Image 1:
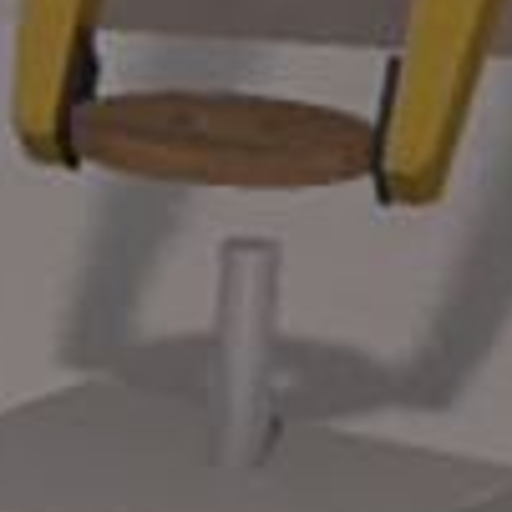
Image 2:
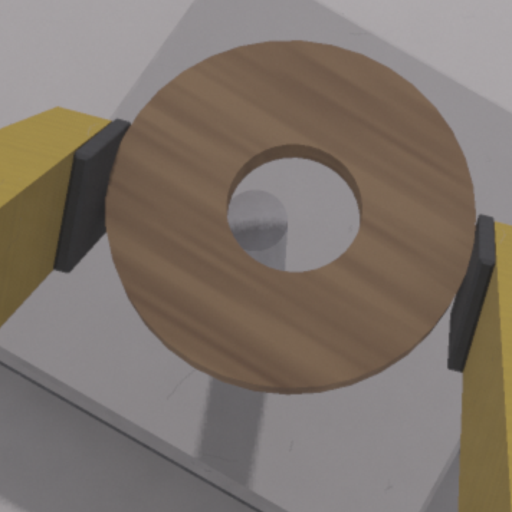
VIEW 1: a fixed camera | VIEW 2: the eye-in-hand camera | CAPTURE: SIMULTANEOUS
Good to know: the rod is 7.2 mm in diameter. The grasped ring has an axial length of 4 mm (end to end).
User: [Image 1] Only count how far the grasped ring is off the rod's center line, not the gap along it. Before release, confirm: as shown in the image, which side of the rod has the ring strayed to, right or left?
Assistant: Left

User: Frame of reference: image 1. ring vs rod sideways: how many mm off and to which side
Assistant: 4.3 mm, left

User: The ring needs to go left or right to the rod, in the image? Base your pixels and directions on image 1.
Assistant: Right

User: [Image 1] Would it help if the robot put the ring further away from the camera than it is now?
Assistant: No
